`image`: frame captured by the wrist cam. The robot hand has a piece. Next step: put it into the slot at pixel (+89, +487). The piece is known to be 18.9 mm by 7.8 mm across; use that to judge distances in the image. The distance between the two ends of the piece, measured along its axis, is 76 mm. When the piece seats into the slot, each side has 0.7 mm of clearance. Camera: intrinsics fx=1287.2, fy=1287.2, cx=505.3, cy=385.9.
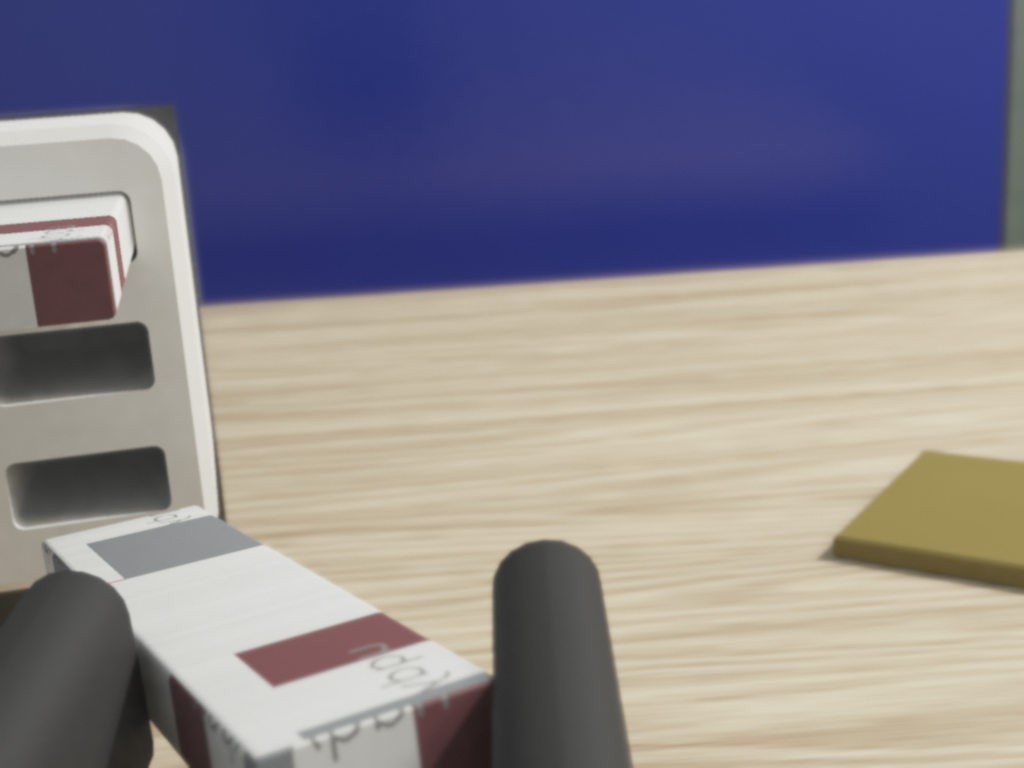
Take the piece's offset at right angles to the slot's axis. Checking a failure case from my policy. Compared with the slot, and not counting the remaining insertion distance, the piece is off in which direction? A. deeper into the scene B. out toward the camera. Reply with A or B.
A

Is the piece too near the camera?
No

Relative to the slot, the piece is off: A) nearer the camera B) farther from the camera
B

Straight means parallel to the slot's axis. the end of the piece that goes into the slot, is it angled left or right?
left

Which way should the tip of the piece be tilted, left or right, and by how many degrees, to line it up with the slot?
Right, 14 degrees

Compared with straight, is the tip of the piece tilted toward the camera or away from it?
The tip is tilted 11° away from the camera.

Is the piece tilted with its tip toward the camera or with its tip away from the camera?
It's tilted 11° with its tip away from the camera.

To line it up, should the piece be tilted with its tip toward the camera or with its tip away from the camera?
Tilt it 11° with its tip toward the camera.

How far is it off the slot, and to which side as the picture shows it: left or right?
5.8 mm to the right

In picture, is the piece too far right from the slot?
Yes
